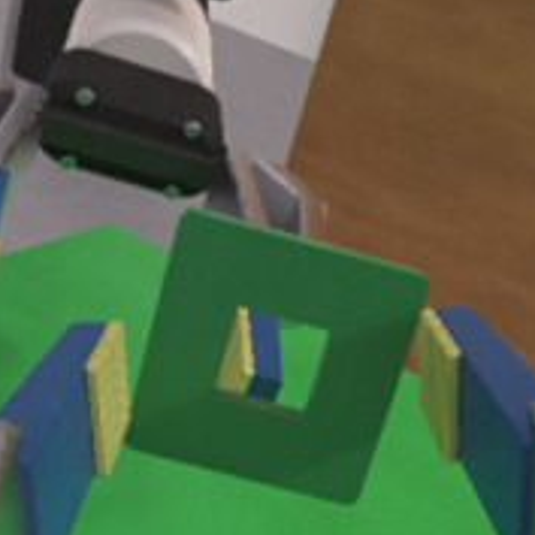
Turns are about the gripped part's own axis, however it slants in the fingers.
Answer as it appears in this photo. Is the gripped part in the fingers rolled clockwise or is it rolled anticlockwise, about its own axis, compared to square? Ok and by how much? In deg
Clockwise, 18°
